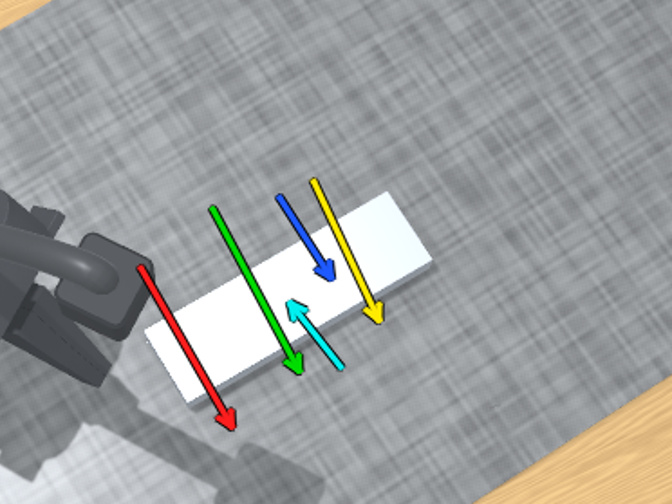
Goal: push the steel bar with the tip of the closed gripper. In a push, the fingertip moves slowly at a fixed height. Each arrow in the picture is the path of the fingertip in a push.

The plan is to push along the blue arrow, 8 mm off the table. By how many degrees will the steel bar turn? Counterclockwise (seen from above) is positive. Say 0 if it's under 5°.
-21
